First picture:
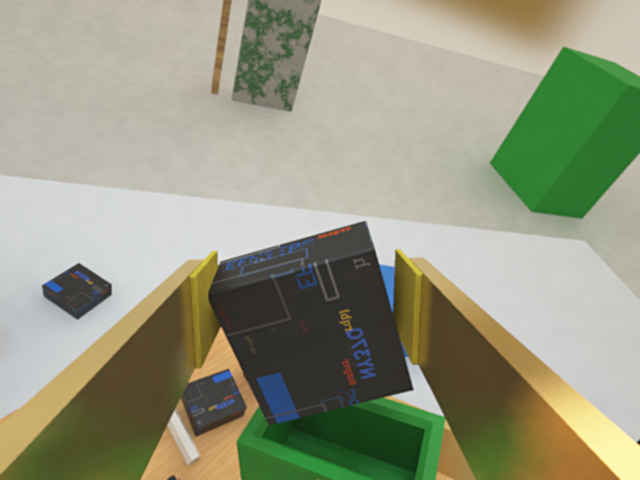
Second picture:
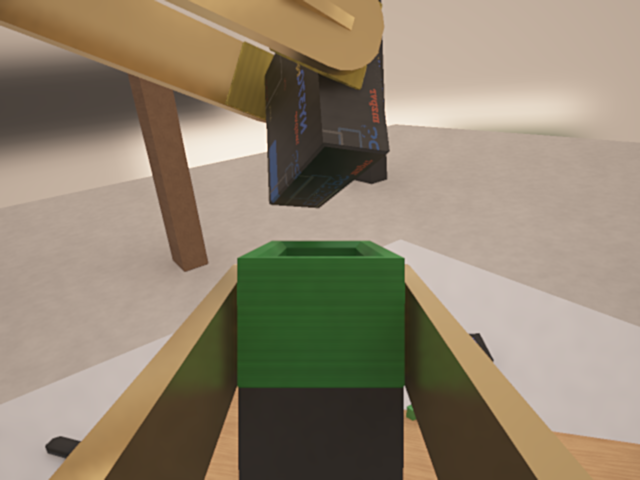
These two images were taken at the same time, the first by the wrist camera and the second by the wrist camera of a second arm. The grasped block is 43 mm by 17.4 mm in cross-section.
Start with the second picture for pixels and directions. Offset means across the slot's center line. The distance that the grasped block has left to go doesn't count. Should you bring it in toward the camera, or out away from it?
In toward the camera
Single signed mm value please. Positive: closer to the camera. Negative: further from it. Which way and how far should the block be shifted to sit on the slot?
2.5
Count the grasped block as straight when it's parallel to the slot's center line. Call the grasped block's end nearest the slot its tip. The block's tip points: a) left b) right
b
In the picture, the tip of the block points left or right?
right
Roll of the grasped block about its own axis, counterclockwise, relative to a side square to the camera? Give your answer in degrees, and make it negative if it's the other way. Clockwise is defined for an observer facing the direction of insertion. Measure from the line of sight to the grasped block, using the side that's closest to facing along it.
24
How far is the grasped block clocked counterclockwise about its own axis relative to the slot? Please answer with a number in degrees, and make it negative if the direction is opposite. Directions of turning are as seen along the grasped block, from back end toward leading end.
24
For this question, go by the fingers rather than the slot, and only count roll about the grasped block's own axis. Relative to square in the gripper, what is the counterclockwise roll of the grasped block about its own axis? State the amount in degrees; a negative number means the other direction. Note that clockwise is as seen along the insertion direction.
-1
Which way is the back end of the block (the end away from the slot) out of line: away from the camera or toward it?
Away from the camera
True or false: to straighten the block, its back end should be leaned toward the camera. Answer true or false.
true
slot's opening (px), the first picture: (344, 428)
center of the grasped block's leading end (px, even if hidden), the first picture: (338, 386)
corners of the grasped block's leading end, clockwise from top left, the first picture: (275, 383), (400, 352), (411, 390), (271, 424)
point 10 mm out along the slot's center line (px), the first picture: (345, 406)
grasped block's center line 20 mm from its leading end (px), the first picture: (319, 335)
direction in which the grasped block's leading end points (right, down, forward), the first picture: [0.29, 0.87, 0.39]
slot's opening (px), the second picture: (320, 247)
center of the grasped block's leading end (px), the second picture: (321, 183)
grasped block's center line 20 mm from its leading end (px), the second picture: (316, 118)
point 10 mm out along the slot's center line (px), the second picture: (320, 210)
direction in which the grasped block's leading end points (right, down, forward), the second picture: [0.06, 0.96, -0.26]
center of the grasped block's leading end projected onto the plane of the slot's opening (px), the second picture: (321, 246)
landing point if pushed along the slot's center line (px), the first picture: (337, 425)
